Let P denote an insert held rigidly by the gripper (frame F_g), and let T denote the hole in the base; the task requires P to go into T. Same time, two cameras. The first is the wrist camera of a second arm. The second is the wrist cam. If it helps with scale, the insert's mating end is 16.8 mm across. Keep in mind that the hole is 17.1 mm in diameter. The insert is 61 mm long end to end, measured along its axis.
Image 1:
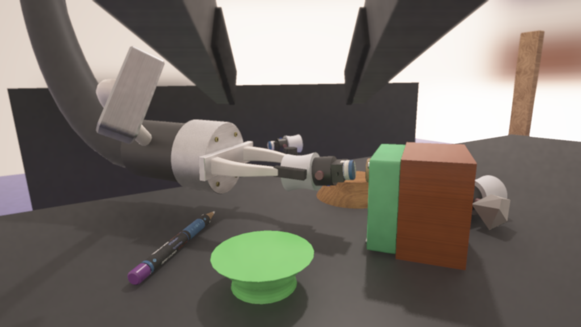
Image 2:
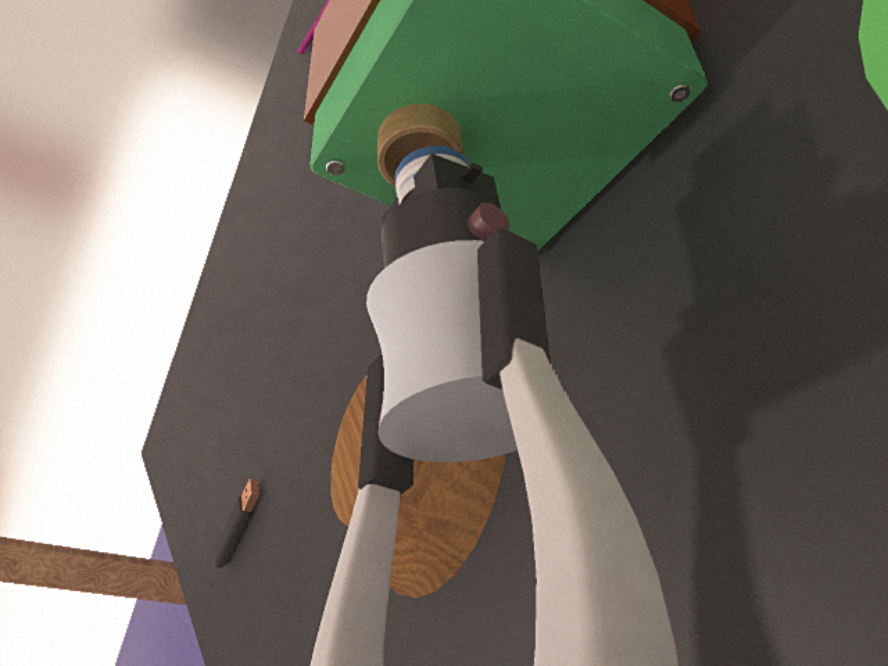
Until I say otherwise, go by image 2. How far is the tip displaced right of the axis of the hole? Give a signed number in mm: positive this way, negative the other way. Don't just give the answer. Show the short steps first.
Tip at (432, 173), hole at (420, 162)
Gap along the axis ≈ 10.2 mm
Pushed straight in, it lands at (431, 143)
Its miss has a component of 11.1 px right
Scale that way ≈ 4.33 px/mm
Offset = 11.1 / 4.33 = 2.6 mm
Answer: 2.6
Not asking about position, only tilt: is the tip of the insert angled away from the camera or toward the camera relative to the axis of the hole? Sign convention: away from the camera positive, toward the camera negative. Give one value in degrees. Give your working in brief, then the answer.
Tip at (432, 173)
50 mm back along its center line: (465, 369)
If it were straight, that would be at (441, 360)
The difference has a component of 12.1 px away from the camera
At about 3.12 px/mm, that's 12.1 / 3.12 = 3.9 mm
Its rear end leans asin(3.9 / 50) = 4° that way, so its tip points toward the camera
Answer: -4
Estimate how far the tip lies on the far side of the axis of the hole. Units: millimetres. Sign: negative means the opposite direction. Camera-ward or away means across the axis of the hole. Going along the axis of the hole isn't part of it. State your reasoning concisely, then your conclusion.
Image 2: tip at (432, 173), hole at (420, 162)
Image 1: tip at (354, 170), hole at (367, 170)
Let g be the gap along the axis, d the offset away from image 2's camera, and s the offset to the right in image 2
s ≈ 2.6 mm
In image 2 it looks 2.5 mm out along the axis: 0.64 g + 0.77 d - 0.01 s = 2.5
In image 1 it looks 10.9 mm out along the axis: 0.99 g - 0.14 d + 0.05 s = 10.9
Solving: g = 10.1 mm, d = -5.2 mm
Answer: -5.2
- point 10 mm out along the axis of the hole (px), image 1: (355, 169)
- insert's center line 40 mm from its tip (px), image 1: (309, 171)
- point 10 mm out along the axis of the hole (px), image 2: (421, 191)
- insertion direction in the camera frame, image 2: [-0.04, -0.80, 0.60]
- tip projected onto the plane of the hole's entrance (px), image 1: (366, 170)
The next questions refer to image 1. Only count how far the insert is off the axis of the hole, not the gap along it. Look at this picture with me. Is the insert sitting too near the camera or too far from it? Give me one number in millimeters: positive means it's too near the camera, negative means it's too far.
+5.8 mm
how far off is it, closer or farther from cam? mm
closer, 5.8 mm
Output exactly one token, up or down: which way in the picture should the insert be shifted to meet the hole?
up
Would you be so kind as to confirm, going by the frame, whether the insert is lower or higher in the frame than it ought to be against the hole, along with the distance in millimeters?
Lower, 0.7 mm
